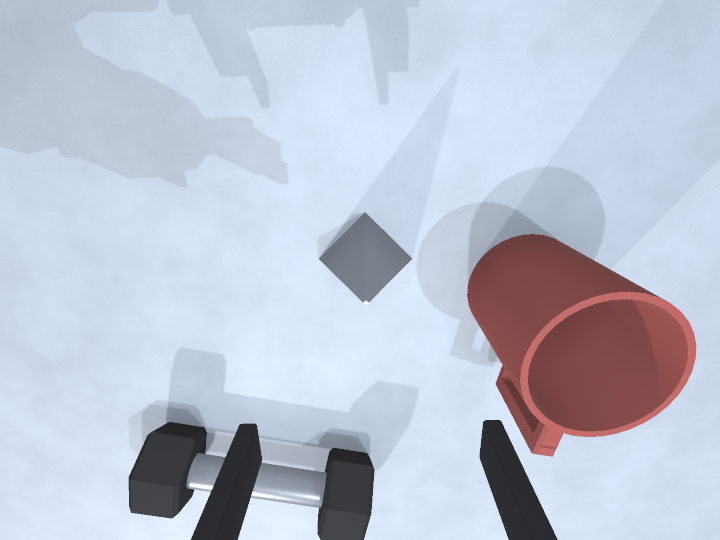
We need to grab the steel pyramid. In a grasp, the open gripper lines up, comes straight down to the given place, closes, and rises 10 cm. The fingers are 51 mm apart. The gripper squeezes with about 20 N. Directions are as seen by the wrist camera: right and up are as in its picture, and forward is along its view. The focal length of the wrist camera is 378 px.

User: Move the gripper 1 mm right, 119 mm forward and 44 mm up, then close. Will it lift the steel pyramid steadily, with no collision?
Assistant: No.

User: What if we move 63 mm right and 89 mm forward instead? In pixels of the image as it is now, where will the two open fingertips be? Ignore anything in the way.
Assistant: (445, 354) and (555, 352)

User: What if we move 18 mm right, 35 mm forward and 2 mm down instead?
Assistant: (344, 397) and (501, 394)

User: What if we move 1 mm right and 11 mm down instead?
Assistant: (265, 485) and (484, 483)

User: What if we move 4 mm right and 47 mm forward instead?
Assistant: (306, 380) and (448, 378)

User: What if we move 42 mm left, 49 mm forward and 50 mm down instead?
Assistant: (182, 516) and (321, 515)

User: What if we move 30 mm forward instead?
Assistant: (285, 396) and (448, 394)

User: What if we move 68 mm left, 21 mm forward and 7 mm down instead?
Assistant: (47, 431) and (221, 428)

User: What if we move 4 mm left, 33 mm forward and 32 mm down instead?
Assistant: (275, 493) and (434, 491)
